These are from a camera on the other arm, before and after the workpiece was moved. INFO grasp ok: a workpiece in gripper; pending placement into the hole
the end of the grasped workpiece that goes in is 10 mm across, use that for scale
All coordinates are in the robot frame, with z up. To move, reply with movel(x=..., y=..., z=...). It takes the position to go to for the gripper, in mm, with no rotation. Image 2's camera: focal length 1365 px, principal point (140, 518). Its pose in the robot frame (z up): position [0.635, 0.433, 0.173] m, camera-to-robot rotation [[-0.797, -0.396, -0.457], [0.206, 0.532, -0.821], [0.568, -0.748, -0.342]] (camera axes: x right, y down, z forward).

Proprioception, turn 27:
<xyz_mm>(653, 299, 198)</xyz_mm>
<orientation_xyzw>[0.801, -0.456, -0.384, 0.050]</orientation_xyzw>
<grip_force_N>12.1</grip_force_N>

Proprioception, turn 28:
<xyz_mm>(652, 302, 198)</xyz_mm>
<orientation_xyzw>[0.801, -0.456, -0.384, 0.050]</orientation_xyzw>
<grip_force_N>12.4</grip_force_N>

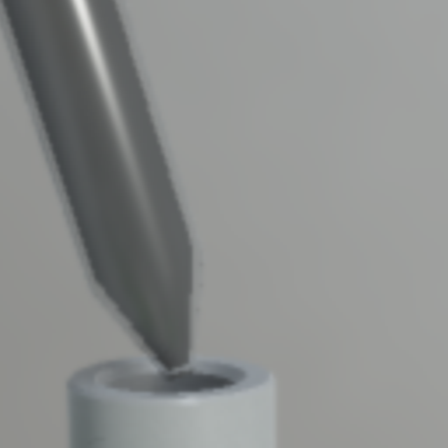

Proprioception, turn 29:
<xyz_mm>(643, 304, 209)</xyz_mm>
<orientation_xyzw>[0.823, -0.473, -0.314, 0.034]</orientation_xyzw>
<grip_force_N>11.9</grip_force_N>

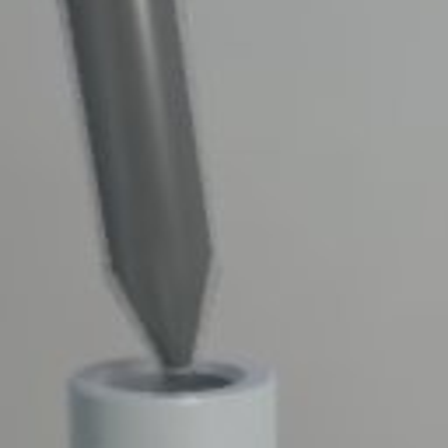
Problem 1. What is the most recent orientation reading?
[0.823, -0.473, -0.314, 0.034]
